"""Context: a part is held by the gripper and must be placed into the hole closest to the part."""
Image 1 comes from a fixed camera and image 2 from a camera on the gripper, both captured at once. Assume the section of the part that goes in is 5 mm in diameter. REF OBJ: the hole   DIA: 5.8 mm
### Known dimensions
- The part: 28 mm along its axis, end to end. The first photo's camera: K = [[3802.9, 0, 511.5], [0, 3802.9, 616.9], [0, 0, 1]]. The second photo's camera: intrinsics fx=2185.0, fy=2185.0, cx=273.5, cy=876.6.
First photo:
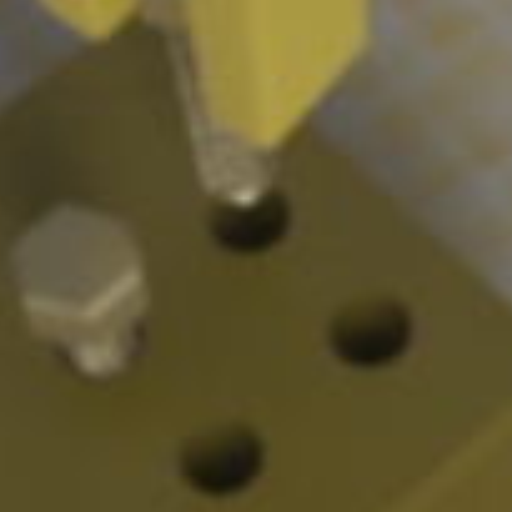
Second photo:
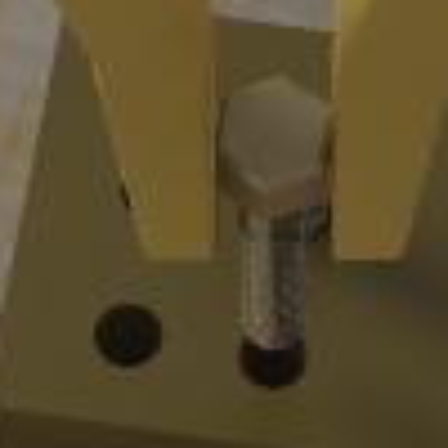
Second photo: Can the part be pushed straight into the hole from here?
Yes. It's lined up and straight, so push it straight in.
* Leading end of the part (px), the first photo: (237, 170)
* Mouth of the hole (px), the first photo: (248, 217)
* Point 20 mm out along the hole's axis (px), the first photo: (214, 60)
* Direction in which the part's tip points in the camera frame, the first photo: [0.04, 0.40, 0.92]
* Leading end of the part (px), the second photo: (275, 323)
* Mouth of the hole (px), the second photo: (273, 356)
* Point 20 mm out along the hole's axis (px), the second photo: (273, 233)
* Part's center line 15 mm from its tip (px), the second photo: (274, 227)
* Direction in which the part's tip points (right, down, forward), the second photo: [0.01, 0.22, 0.97]
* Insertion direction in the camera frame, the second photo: [0.00, 0.23, 0.97]
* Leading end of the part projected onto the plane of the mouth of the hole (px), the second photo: (275, 357)
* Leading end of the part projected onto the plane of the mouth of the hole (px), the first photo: (247, 215)
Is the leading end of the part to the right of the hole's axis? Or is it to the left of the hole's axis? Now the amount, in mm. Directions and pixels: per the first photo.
0.1 mm left
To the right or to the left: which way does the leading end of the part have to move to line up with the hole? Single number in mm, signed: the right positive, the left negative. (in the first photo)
0.1
